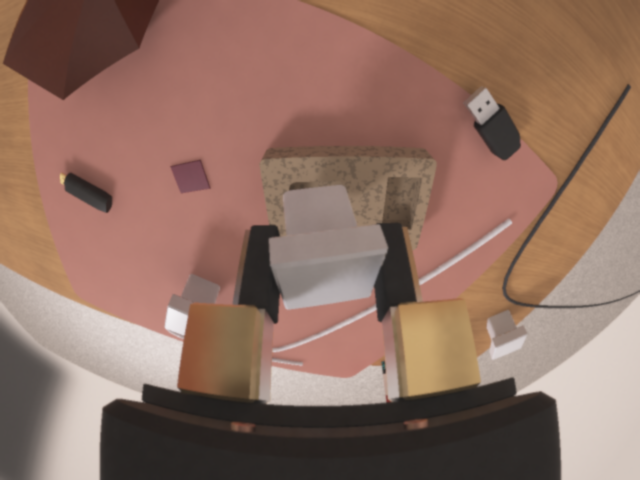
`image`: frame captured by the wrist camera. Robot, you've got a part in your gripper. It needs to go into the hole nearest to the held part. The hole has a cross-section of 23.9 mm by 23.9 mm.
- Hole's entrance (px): (318, 205)
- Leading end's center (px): (315, 209)
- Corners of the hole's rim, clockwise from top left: (288, 182), (346, 181), (344, 226), (293, 227)
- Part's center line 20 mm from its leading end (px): (323, 252)
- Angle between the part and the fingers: 8.9°
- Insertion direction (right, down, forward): [-0.01, -0.64, 0.77]
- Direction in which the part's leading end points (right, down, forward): [-0.17, -0.79, 0.59]
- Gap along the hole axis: 11.9 mm
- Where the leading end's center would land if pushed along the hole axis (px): (315, 193)
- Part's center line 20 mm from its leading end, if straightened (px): (313, 243)
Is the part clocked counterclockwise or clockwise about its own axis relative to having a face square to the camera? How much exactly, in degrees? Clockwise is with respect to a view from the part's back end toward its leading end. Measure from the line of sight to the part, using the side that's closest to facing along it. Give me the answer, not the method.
6.0° clockwise
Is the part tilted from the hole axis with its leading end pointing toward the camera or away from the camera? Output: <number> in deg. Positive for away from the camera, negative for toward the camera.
-13.5
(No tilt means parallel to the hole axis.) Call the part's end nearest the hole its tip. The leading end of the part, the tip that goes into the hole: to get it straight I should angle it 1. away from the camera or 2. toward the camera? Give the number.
1
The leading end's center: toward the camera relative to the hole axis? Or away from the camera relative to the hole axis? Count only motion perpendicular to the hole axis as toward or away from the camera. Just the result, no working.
Toward
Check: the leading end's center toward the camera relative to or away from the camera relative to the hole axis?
Toward
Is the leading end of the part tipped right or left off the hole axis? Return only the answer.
Left
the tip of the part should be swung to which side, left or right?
right
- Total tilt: 16.6°
